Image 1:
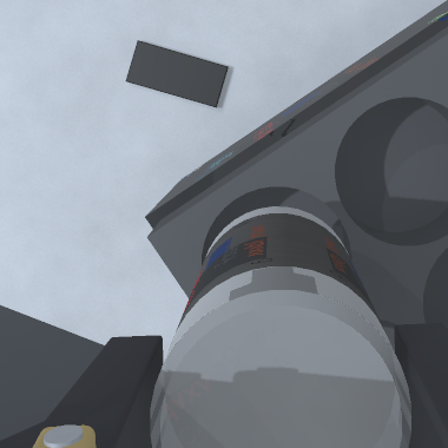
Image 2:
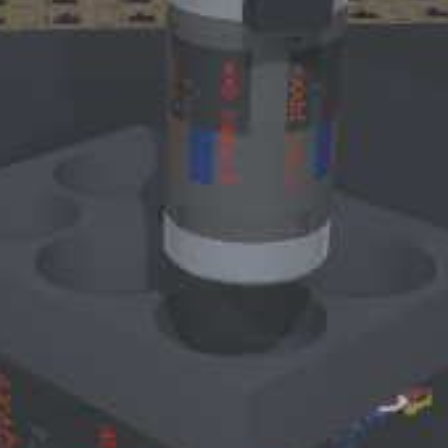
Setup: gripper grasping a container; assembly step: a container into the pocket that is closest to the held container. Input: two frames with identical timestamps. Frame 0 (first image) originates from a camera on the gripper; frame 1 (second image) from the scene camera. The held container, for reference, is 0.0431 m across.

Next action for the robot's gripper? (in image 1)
It's lined up and straight, so slide it straight in.
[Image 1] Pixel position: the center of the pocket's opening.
(277, 261)
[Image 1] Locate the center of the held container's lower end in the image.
(277, 280)
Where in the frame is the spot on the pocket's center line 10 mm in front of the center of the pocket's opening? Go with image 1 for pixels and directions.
(277, 270)
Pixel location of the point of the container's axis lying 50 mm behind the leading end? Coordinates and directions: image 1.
(279, 346)
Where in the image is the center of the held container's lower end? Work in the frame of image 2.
(245, 252)
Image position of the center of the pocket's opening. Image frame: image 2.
(240, 316)
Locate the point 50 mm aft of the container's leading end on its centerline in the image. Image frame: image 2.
(253, 67)
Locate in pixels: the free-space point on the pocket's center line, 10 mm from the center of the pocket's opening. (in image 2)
(242, 283)
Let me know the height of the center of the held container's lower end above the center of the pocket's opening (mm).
19.0 mm
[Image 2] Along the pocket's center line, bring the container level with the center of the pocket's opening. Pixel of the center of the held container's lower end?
(242, 316)
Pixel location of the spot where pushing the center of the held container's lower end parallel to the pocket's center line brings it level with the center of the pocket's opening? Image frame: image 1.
(276, 263)
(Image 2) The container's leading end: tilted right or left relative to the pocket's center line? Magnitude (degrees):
0°
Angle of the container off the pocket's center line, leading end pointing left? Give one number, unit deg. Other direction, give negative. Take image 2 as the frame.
0
